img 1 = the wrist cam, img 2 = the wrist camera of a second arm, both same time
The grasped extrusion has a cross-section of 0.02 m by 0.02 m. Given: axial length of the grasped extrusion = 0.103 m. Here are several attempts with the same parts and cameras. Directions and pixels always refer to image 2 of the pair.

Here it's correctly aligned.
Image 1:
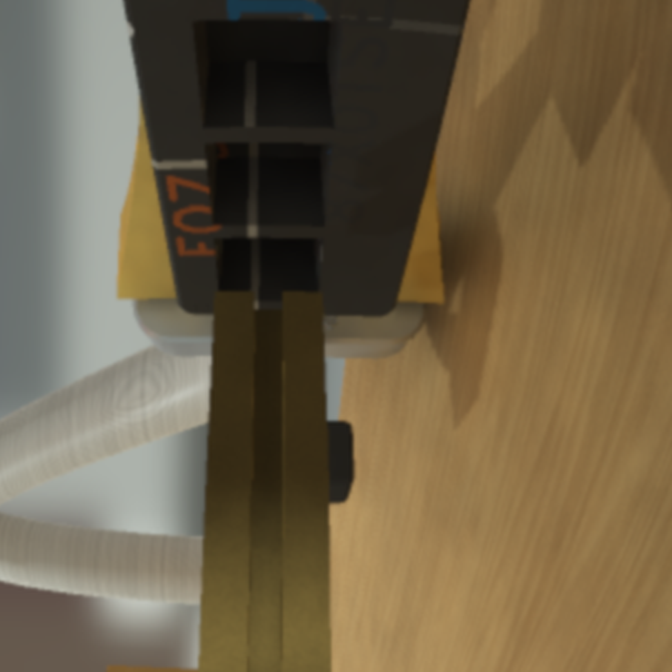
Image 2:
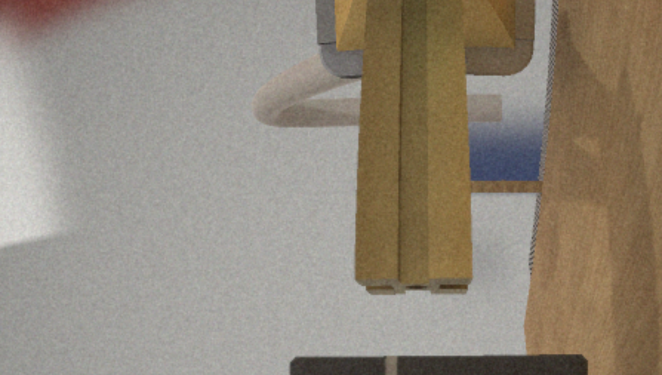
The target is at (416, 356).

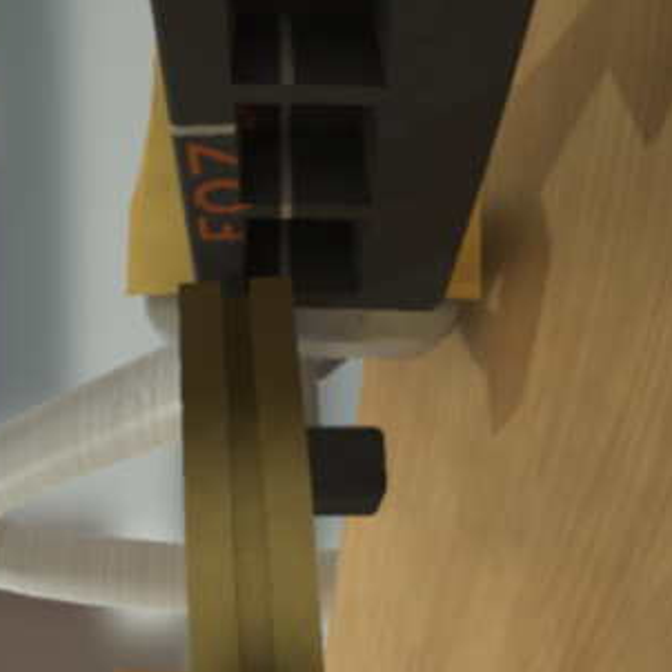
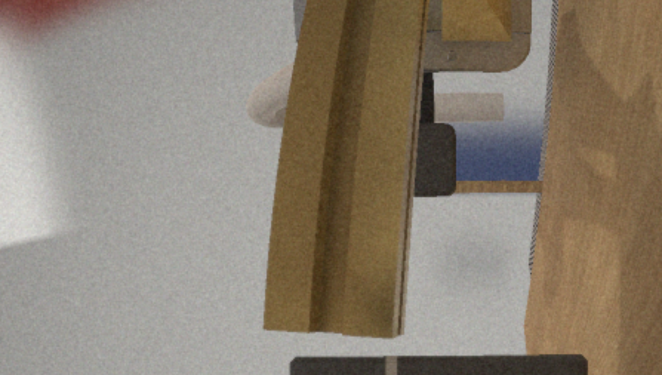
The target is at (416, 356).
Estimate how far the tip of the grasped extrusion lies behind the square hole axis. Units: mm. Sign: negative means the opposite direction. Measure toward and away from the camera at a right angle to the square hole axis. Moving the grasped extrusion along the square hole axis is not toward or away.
-8.5
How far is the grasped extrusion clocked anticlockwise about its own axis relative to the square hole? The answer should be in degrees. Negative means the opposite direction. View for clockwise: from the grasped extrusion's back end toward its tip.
-1

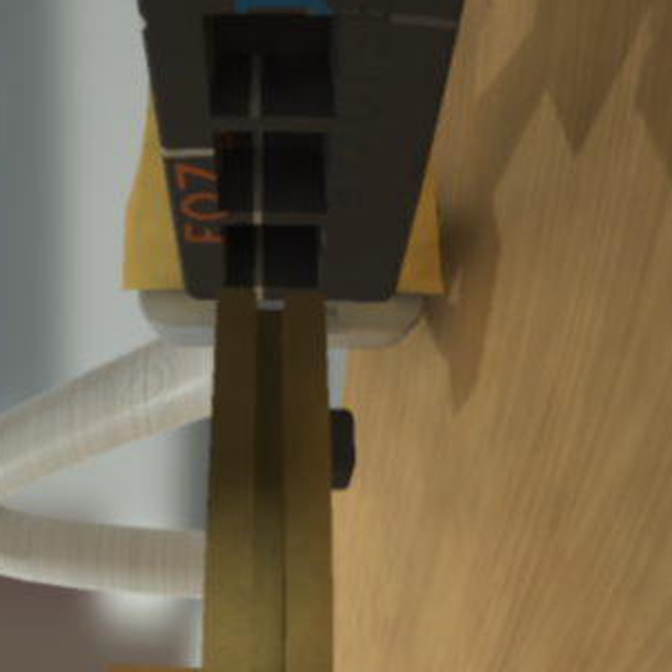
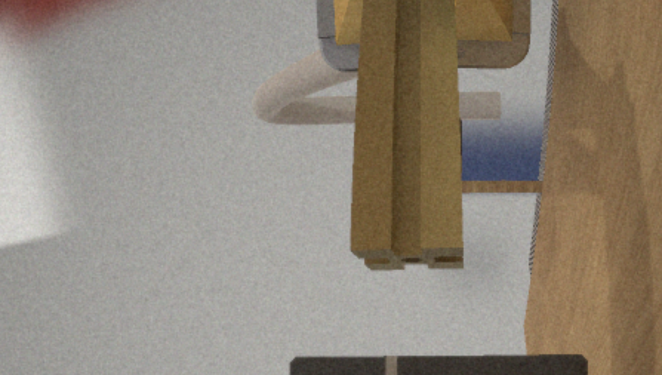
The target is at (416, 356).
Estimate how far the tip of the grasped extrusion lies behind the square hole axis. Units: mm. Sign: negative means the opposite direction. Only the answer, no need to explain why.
2.3
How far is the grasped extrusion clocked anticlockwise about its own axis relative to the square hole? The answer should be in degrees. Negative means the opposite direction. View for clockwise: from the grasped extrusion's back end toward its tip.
-3
